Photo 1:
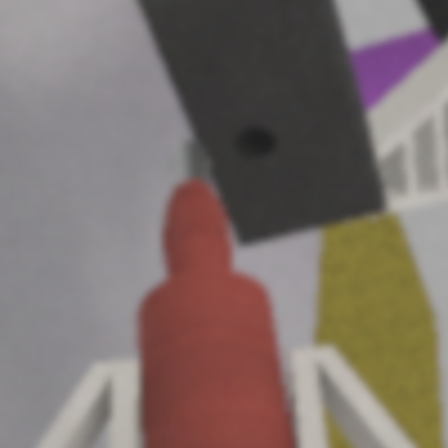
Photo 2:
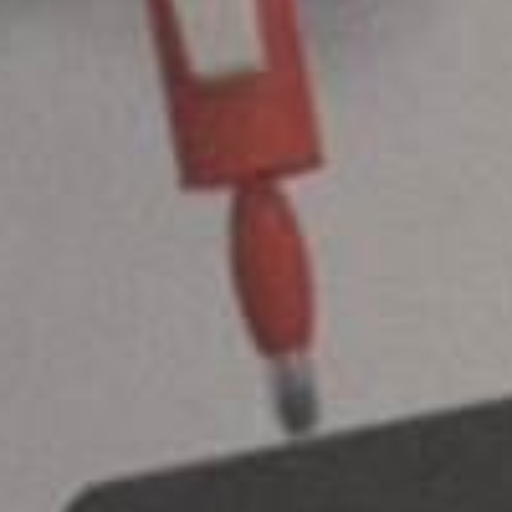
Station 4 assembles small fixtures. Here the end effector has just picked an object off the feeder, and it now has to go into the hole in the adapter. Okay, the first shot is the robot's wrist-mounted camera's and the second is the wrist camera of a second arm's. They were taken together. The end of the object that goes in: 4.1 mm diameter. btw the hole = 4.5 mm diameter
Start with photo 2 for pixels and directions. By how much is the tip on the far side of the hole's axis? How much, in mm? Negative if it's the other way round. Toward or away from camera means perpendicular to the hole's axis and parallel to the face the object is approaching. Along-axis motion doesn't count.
7.0

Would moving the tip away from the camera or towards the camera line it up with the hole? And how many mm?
Towards, 7.0 mm

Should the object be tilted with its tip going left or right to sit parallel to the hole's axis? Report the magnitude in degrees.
Left, 1°

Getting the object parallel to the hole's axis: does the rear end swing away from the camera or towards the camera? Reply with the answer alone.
Away

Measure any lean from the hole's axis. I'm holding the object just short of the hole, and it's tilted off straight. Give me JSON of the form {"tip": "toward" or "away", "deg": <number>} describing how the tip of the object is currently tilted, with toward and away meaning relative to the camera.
{"tip": "away", "deg": 3}
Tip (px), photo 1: (186, 149)
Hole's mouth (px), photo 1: (254, 143)
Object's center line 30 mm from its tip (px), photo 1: (213, 393)
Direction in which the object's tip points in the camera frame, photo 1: [-0.16, -0.62, 0.77]
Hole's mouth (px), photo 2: (286, 444)
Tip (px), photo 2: (301, 433)
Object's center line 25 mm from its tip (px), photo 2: (246, 137)
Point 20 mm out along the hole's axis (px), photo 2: (242, 191)
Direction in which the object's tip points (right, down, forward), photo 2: [0.20, 0.98, -0.10]
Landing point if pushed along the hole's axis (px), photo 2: (302, 437)
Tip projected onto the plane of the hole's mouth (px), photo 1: (186, 146)

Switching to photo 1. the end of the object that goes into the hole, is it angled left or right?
left

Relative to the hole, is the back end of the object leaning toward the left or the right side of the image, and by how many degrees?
Toward the right side, 3 degrees
